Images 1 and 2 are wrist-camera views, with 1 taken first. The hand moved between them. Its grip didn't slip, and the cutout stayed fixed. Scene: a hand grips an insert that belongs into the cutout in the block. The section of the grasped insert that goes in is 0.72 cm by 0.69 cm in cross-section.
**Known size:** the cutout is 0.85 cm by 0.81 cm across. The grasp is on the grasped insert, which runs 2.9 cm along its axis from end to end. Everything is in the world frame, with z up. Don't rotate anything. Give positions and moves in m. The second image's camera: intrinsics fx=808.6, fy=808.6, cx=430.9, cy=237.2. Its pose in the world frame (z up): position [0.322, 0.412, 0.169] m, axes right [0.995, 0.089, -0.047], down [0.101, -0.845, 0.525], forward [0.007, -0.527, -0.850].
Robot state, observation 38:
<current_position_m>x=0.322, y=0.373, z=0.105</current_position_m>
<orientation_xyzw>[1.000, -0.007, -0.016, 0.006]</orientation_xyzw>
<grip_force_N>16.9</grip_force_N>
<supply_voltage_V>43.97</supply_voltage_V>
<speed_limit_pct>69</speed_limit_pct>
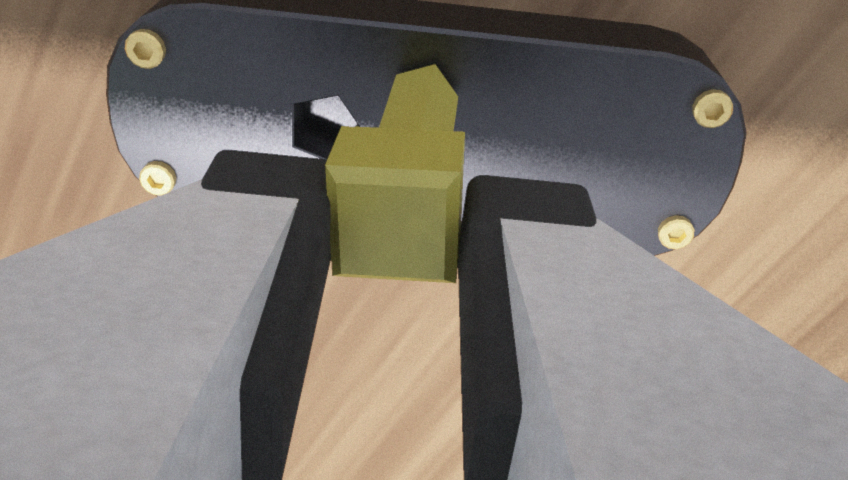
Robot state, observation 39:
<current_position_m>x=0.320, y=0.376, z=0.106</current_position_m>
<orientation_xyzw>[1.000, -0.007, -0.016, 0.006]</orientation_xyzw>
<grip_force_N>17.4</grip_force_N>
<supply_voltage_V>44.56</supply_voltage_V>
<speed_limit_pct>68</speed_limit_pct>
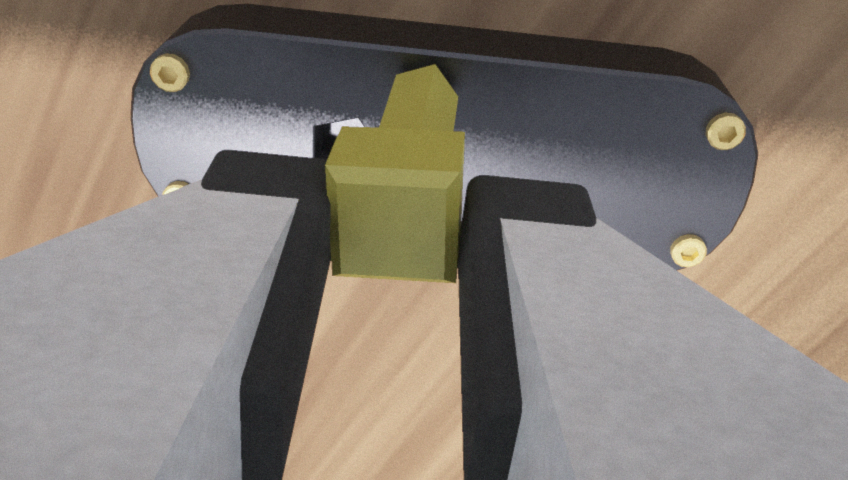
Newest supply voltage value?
44.56 V
